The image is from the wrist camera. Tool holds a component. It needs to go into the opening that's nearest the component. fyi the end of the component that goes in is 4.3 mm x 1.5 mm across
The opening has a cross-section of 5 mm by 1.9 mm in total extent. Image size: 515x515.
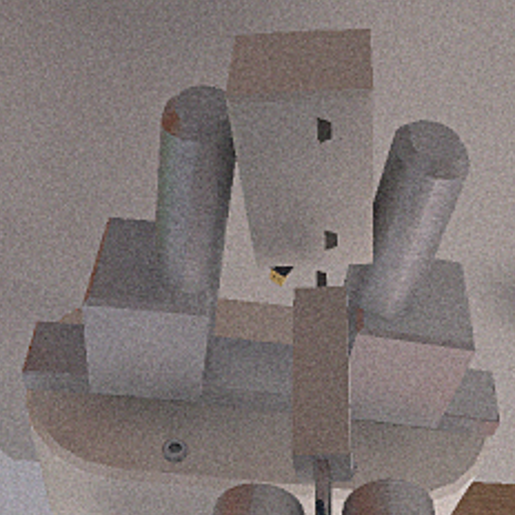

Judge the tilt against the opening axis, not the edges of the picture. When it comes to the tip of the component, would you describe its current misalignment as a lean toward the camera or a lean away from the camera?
Toward

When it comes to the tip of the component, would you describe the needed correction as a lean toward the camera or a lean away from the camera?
Away

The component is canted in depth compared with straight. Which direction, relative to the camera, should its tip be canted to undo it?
Away from the camera

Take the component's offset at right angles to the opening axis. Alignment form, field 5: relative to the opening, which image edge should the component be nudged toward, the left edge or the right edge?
Right edge

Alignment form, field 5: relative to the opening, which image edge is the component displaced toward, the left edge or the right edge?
Left edge

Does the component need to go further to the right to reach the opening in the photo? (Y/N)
Y
